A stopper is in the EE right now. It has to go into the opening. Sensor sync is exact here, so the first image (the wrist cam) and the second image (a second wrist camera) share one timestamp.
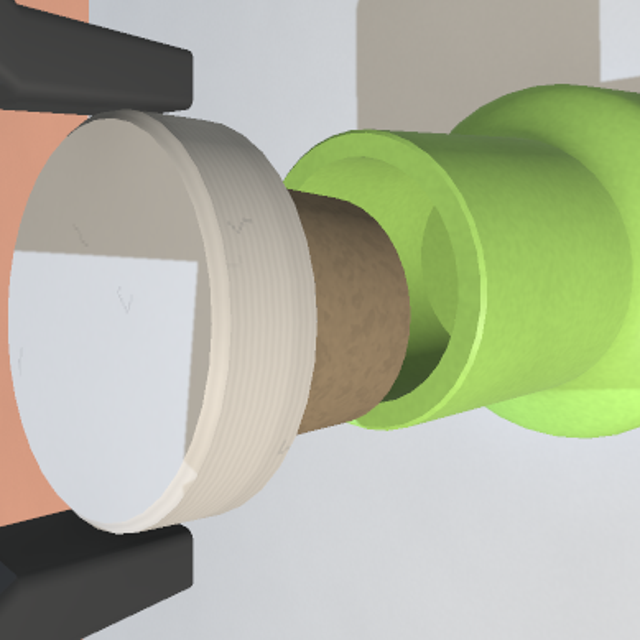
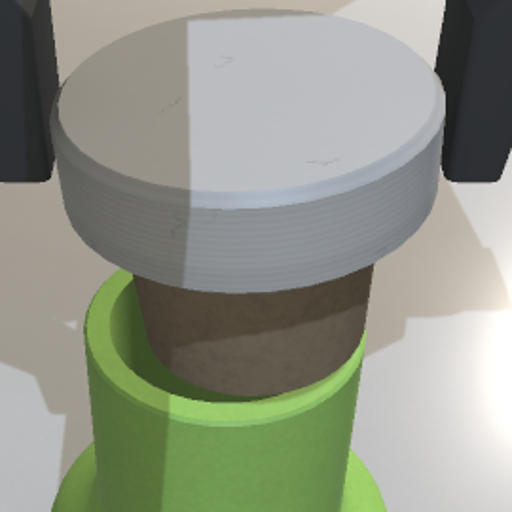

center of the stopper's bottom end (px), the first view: [322, 308]
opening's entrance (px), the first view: [356, 278]
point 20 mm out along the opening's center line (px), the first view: [210, 293]
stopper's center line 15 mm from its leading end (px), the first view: [213, 311]
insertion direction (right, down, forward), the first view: [0.78, -0.01, 0.62]
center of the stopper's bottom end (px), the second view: [254, 317]
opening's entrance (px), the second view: [224, 320]
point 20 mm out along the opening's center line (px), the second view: [228, 173]
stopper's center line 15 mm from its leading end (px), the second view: [250, 207]
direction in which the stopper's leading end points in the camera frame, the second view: [0.06, 0.77, 0.63]
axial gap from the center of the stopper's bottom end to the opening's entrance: 0.27 cm
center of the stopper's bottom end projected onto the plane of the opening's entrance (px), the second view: [253, 335]
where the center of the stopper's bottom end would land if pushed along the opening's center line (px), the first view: [339, 306]
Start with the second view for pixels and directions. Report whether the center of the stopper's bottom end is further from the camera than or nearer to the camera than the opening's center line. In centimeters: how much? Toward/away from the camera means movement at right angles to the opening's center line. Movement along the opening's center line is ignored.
nearer, 0.24 cm
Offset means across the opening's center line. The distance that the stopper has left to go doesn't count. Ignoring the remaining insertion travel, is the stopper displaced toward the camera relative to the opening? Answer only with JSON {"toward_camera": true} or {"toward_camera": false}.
{"toward_camera": true}
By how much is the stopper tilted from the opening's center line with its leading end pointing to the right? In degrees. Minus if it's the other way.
4
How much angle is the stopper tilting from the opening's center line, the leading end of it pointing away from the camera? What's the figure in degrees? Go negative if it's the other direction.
0
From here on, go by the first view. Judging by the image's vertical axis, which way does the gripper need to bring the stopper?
Up
